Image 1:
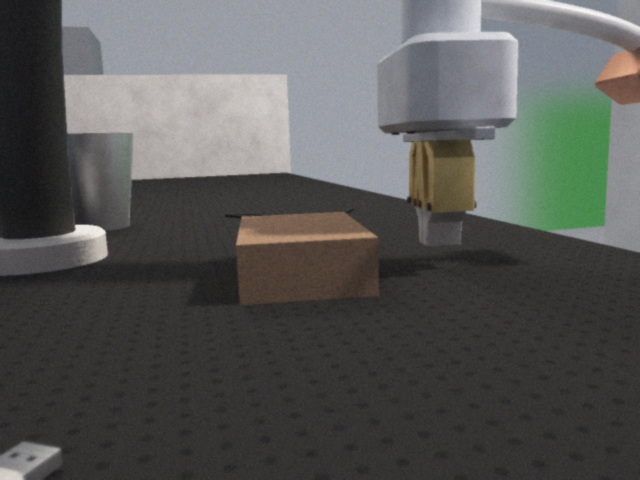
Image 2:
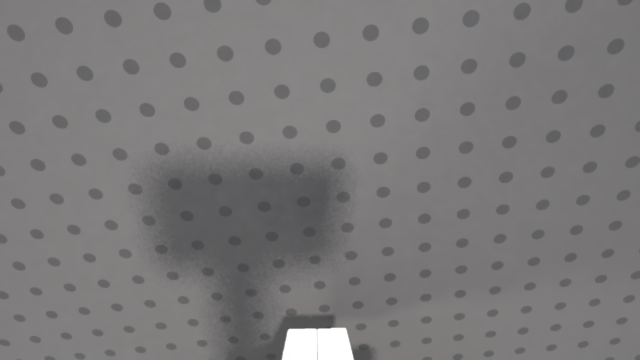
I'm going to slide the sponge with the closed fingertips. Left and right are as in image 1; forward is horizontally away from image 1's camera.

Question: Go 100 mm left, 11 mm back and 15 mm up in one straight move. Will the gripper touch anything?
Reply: Yes.
